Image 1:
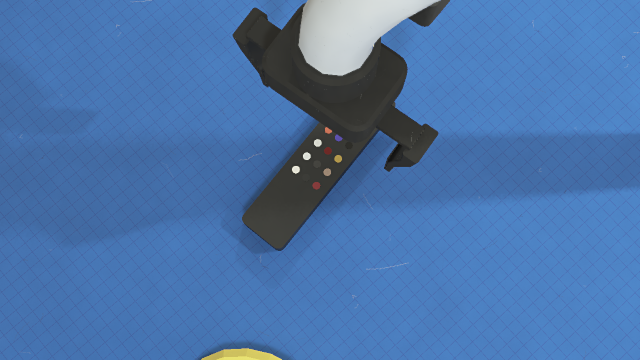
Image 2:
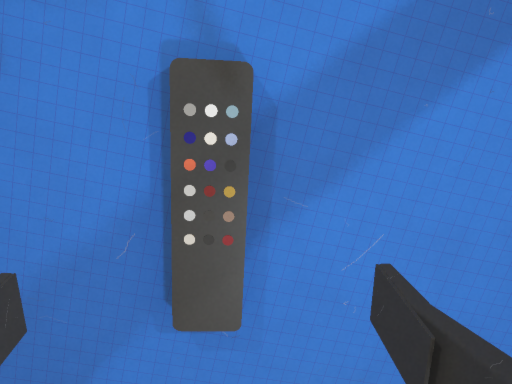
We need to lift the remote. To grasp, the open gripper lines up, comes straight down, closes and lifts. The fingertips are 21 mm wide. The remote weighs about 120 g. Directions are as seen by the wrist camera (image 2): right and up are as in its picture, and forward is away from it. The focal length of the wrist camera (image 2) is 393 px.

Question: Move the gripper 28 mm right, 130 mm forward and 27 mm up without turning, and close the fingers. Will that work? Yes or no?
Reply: No

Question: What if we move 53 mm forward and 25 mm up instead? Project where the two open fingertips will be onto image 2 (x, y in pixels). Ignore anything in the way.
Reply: [93, 213] and [338, 209]

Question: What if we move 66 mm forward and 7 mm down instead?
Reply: [105, 278] and [332, 272]

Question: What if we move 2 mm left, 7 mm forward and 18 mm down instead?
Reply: [30, 351] and [361, 339]
